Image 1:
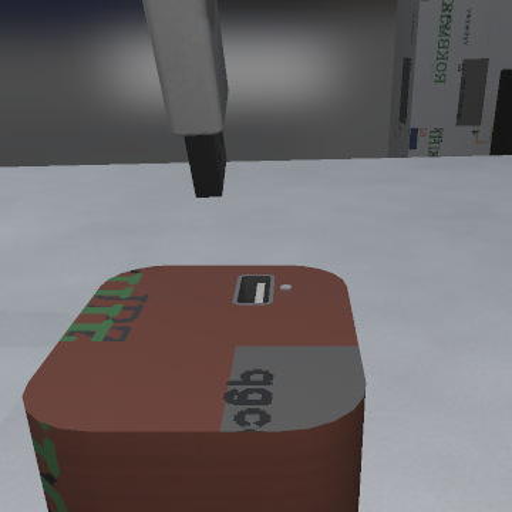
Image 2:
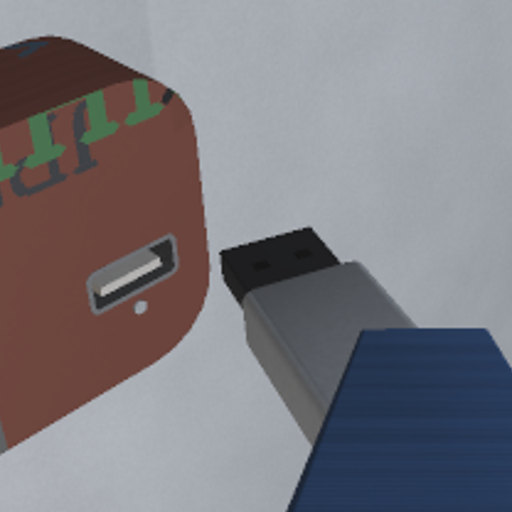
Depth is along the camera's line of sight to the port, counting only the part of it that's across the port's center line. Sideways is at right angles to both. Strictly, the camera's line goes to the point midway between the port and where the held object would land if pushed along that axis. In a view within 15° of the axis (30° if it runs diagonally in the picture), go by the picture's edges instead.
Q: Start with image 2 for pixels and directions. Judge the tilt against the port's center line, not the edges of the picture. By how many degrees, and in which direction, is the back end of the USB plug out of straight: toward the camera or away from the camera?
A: 16°, toward the camera
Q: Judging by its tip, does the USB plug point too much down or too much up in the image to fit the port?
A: up
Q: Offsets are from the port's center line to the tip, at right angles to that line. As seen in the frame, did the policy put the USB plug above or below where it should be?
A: Above
